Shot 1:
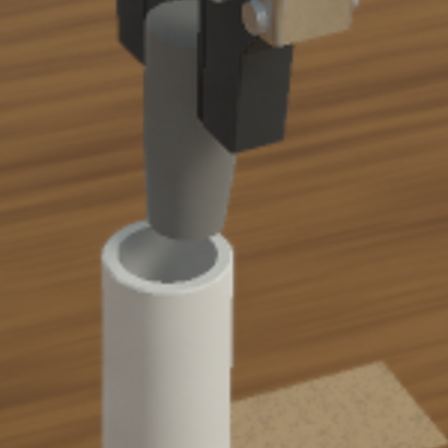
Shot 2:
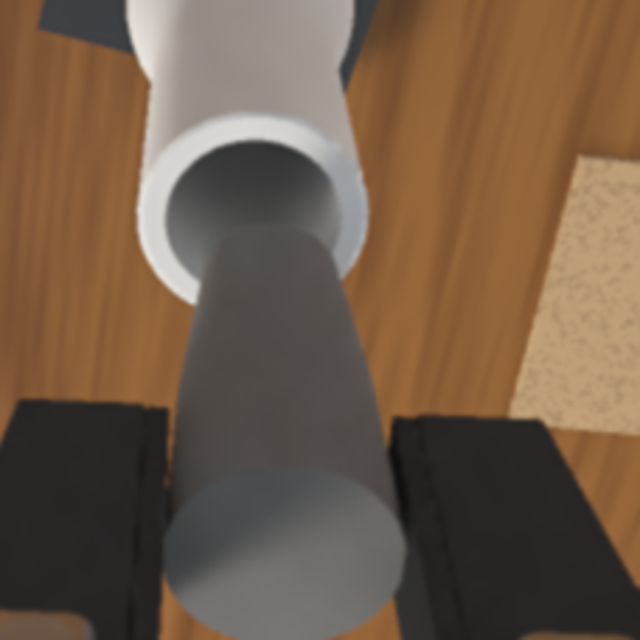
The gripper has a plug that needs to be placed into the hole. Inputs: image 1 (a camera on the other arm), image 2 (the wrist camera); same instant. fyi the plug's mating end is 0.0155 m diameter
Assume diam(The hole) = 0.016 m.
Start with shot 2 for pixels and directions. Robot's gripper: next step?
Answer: Swing the plug's back end 3° to the near side, pivoting on its tip. Shift the plug 1.1 mm left and 4.2 mm to the near side. Then guide it straight in.
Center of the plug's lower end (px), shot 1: (185, 219)
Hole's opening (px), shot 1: (167, 253)
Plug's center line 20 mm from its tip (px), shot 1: (193, 109)
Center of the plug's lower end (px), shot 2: (269, 283)
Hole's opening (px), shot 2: (252, 221)
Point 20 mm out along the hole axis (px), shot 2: (259, 336)
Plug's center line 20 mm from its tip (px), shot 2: (276, 422)
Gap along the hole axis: 4.2 mm
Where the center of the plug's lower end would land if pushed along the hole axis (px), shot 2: (268, 261)
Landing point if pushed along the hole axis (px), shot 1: (185, 241)
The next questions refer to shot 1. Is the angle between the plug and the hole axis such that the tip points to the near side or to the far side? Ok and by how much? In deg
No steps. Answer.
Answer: 1° to the near side
